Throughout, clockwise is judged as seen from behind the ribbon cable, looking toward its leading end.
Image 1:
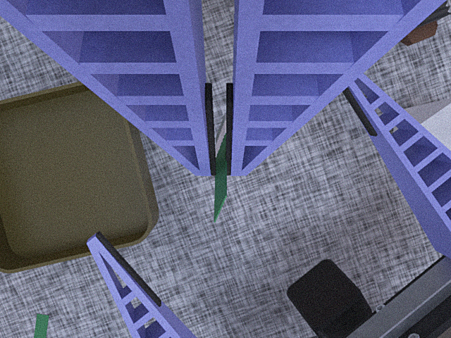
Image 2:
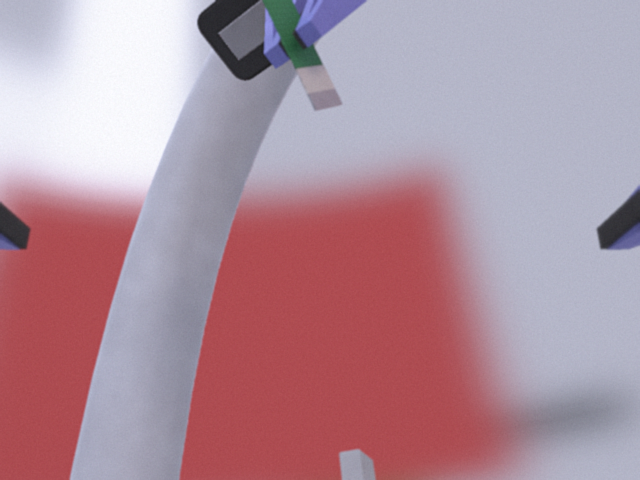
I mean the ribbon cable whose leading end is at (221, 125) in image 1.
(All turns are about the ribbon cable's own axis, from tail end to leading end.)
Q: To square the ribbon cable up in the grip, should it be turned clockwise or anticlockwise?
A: Anticlockwise
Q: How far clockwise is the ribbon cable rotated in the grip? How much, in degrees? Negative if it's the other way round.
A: 18
